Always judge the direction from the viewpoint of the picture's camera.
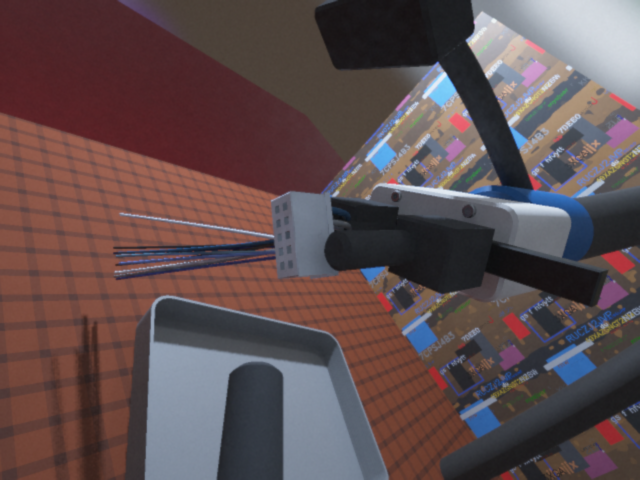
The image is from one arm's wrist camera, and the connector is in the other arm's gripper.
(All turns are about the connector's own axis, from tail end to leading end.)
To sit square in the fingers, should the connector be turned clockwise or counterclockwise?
clockwise
